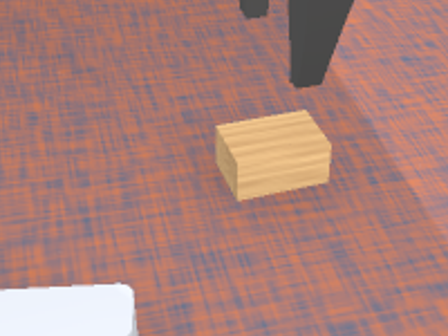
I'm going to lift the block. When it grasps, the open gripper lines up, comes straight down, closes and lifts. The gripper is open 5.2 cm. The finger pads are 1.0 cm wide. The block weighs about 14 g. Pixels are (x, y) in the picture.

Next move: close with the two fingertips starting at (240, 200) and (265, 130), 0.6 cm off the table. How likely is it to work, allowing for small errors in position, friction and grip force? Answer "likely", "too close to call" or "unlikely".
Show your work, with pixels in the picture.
Way in: clear.
The fingers overlap it by 1.3 cm from their tips.
Width at the pads: 3.7 cm
Once gripped, the pads press on it about 10° from head-on.
Weight: about 14 g
Center of mass: (272, 154), 0.9 cm horizontally from the middle of where it's gripped
The pads can hold that.
Answer: likely
